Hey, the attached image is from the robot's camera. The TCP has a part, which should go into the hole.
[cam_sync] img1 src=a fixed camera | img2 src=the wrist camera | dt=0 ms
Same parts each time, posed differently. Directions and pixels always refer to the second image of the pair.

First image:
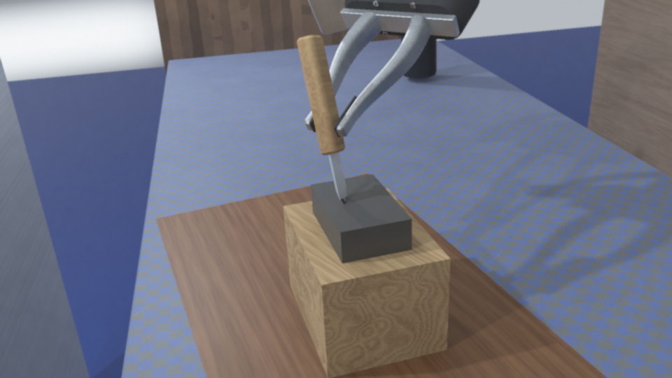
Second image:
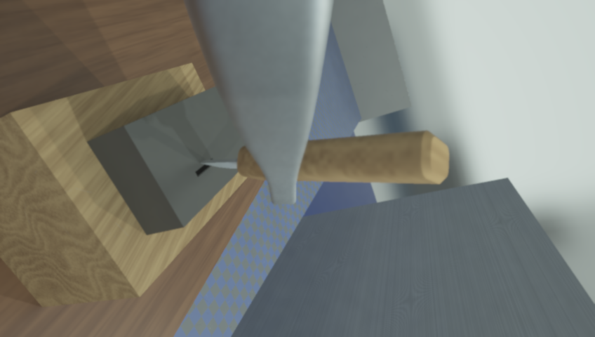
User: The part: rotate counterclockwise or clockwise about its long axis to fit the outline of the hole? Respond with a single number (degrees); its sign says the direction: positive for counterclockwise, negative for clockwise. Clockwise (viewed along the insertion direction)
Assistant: 38
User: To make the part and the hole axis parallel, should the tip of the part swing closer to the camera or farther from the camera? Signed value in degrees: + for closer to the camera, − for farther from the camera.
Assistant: 18
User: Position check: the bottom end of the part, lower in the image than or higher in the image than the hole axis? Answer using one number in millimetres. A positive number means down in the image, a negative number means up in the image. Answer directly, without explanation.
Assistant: -0.5
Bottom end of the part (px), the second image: [209, 164]
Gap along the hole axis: 1.6 mm

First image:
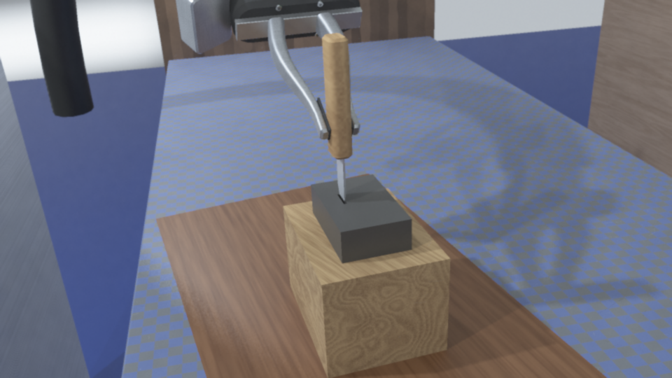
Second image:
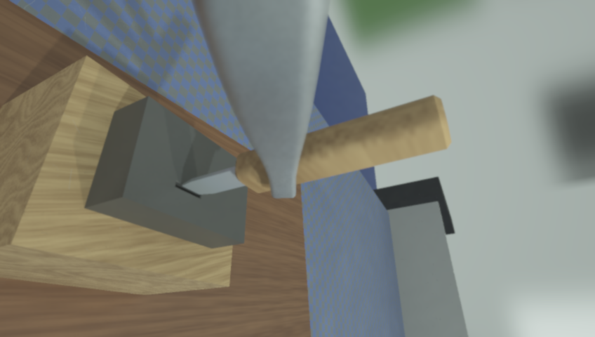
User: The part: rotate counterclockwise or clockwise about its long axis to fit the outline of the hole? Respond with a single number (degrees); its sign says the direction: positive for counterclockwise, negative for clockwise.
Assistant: 0
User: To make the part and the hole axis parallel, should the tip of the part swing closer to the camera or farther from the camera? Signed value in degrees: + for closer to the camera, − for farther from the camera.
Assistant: 0
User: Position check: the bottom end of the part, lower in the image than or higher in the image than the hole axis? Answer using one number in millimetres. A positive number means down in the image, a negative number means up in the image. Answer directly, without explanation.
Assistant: 0.0
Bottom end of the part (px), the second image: [191, 189]
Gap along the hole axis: 1.3 mm

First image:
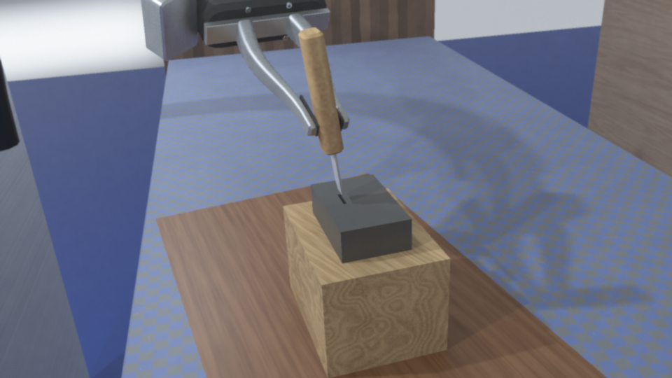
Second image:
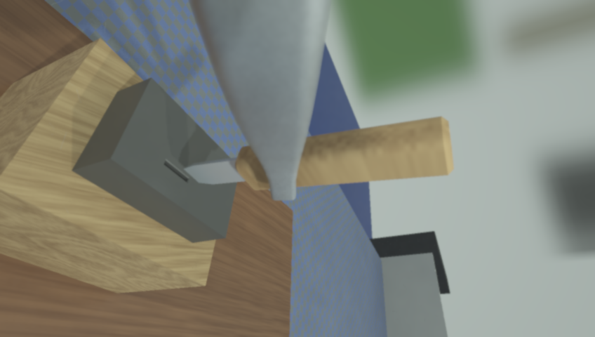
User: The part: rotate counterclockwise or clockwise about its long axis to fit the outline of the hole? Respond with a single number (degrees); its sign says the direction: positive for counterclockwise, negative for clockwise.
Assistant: 2
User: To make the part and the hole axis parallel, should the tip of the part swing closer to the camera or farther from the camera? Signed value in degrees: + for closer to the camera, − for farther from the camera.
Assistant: 5
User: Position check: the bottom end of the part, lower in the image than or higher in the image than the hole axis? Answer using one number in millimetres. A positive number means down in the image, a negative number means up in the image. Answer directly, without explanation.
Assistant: 3.7
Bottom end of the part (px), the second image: [191, 175]
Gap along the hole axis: 7.7 mm

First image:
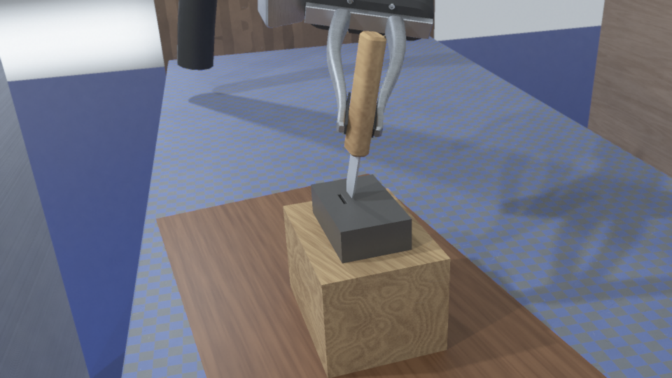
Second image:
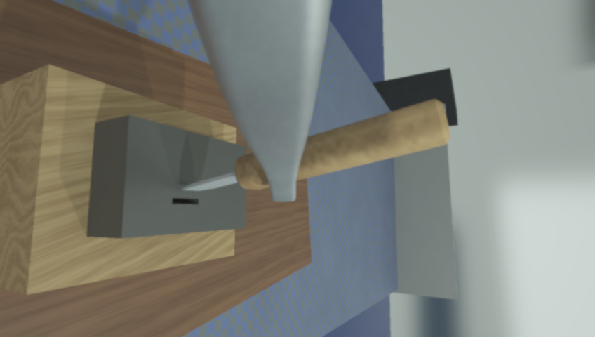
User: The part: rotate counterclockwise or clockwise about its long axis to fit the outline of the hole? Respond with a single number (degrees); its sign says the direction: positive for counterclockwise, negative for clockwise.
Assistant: -2
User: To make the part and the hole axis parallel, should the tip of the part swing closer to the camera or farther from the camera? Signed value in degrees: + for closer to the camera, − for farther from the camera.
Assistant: -3
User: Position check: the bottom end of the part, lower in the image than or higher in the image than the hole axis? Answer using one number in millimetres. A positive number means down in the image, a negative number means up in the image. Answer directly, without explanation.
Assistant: -5.6
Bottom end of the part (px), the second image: [191, 189]
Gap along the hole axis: 2.4 mm
